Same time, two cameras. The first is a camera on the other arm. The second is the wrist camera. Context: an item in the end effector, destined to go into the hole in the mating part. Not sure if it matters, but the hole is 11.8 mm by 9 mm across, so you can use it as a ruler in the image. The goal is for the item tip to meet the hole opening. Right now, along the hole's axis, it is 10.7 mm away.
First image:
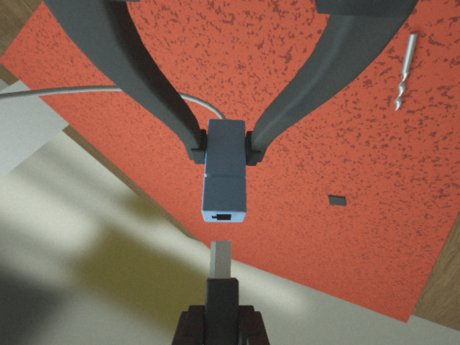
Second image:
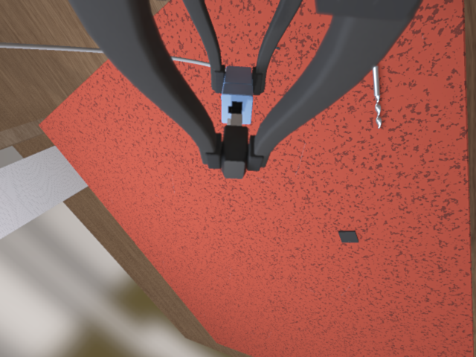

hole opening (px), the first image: [223, 217]
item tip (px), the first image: [223, 241]
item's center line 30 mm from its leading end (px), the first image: [221, 319]
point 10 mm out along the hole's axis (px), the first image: [223, 239]
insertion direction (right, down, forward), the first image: [0.01, -0.91, 0.42]
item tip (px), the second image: [236, 122]
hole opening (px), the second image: [236, 110]
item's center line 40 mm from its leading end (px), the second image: [234, 168]
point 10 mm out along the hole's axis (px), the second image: [236, 118]
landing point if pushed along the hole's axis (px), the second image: [236, 113]
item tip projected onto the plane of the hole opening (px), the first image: [224, 218]
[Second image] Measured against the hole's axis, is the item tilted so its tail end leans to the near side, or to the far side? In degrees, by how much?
far side, 2 degrees
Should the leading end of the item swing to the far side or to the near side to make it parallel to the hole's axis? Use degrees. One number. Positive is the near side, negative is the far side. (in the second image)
-2
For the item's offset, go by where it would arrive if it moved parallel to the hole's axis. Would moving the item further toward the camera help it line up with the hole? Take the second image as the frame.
Yes
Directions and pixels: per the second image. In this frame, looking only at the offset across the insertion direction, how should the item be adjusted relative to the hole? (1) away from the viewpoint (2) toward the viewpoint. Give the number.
2
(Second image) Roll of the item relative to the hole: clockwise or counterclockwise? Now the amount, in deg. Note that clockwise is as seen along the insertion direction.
clockwise, 1 degree
